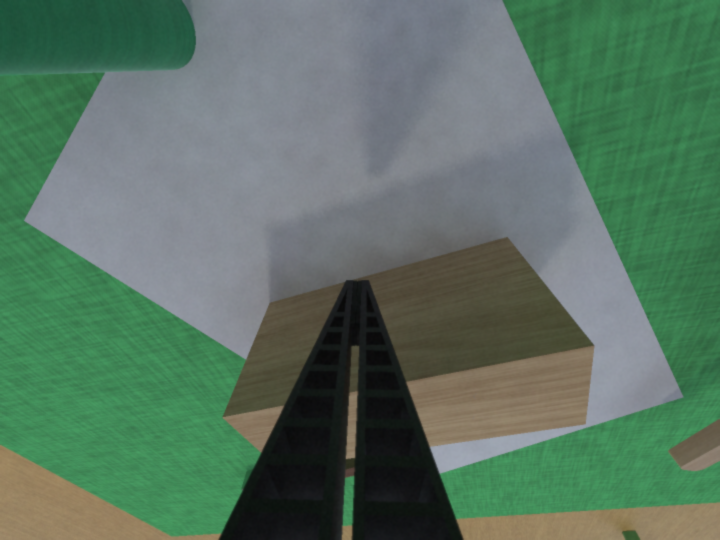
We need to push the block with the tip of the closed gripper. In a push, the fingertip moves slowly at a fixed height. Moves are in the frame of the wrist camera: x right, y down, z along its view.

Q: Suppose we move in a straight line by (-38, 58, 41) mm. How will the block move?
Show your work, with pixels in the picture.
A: The push goes from (357, 290) to (298, 378).
In the picture, it goes mostly down.
The center of mass is at (394, 350). Projected to the push's height, it's at (396, 371).
The push's line passes left of the center of mass.
Pushing down, left of the center of mass, turns it counterclockwise.
Answer: It slides, and turns counterclockwise by about 20° (seen from above).

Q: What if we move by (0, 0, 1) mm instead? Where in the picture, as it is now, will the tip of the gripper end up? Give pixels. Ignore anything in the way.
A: (357, 290)

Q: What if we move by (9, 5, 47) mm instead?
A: (371, 293)

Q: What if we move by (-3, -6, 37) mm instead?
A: (353, 276)

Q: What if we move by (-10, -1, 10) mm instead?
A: (338, 287)
